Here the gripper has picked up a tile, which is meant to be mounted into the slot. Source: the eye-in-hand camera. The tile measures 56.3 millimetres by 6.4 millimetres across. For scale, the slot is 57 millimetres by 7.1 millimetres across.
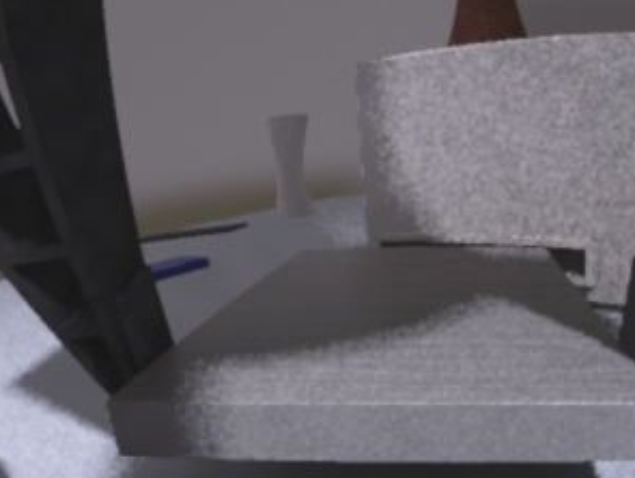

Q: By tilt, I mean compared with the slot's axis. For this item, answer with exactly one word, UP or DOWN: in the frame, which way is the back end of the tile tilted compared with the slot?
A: DOWN
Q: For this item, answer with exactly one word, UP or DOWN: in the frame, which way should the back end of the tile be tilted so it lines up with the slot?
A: UP
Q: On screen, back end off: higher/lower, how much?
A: Lower, 9.6°
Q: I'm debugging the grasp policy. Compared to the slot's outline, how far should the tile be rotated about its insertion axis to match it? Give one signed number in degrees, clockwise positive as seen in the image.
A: -2.7°
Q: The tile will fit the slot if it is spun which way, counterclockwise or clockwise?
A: counterclockwise
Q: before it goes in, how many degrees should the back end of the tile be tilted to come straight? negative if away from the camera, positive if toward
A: -26.5°
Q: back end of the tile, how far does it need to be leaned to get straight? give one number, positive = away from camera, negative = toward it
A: +26.5°
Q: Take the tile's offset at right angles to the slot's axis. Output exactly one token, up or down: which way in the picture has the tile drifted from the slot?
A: up
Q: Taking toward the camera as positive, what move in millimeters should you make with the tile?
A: 5.2 mm
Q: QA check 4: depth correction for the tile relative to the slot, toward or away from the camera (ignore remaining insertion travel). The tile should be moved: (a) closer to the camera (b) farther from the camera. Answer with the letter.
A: a
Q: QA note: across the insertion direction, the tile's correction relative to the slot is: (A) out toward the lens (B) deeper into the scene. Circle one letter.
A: A
